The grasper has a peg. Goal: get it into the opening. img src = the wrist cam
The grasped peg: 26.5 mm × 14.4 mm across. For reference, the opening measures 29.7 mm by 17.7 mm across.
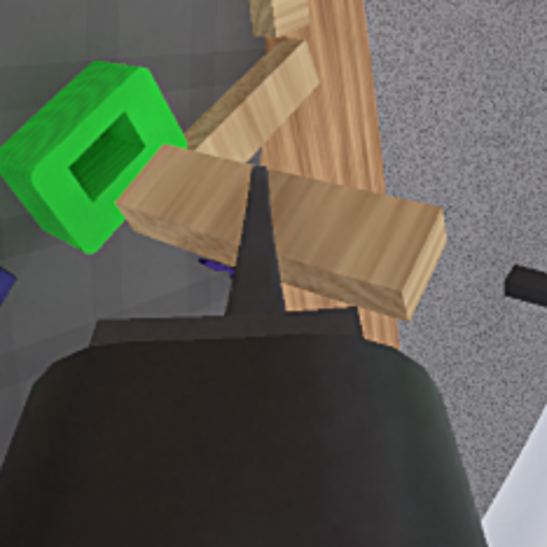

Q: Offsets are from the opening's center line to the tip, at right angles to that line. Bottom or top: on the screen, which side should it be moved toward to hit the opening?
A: top
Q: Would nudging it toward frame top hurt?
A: No
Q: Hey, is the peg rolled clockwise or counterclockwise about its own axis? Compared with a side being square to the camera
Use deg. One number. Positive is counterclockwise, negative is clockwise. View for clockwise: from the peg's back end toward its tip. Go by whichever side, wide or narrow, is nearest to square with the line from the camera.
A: -31
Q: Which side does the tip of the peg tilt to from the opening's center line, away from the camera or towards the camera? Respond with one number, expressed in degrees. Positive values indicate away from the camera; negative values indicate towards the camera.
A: -5
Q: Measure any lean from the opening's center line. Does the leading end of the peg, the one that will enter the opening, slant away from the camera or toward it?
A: toward
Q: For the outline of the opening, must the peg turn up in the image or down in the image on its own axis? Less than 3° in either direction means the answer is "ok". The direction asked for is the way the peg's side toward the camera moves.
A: ok
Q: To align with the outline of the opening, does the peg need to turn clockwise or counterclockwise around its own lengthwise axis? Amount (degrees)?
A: 1° clockwise
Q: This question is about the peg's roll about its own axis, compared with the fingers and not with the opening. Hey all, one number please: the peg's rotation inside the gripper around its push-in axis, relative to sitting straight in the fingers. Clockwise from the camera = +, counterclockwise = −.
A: -23°
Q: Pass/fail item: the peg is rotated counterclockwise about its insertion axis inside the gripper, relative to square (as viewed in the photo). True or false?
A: True
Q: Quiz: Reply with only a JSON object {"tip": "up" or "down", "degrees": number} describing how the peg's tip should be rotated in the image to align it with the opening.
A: {"tip": "up", "degrees": 2}
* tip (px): (148, 187)
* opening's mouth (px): (108, 156)
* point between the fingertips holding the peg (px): (263, 213)
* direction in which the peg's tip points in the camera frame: [-0.82, -0.14, 0.55]
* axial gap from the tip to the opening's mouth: 0.0236 m
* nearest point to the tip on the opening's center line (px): (151, 170)
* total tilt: 6°
